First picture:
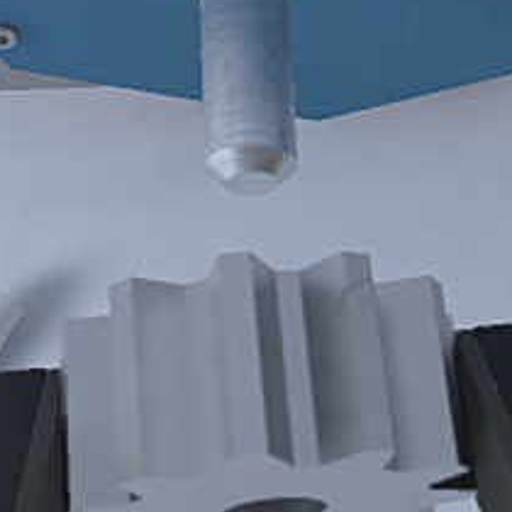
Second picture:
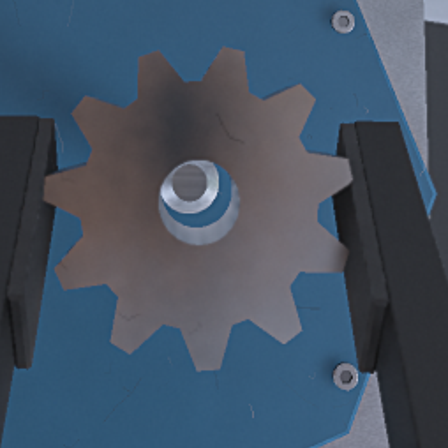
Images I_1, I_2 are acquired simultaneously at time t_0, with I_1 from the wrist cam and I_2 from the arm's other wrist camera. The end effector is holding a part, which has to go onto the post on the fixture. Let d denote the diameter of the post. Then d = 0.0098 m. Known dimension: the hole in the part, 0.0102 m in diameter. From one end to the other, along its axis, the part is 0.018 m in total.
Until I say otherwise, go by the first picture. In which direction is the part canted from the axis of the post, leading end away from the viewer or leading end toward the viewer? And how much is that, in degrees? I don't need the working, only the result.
Away, 1°

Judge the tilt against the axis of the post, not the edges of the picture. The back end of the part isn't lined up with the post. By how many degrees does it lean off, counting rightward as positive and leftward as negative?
+3°

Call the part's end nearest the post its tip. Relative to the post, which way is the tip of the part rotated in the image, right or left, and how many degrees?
Left, 3 degrees

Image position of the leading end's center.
(257, 332)

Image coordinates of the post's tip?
(251, 184)

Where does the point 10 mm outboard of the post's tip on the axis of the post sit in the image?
(255, 272)

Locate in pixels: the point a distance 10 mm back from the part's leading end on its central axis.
(266, 428)

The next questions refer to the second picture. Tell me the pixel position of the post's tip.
(189, 182)

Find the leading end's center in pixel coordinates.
(196, 190)

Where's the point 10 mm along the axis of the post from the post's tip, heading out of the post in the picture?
(193, 187)

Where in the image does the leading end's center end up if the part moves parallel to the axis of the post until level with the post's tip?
(189, 183)

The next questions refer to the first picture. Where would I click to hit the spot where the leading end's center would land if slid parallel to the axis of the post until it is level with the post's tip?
(251, 183)
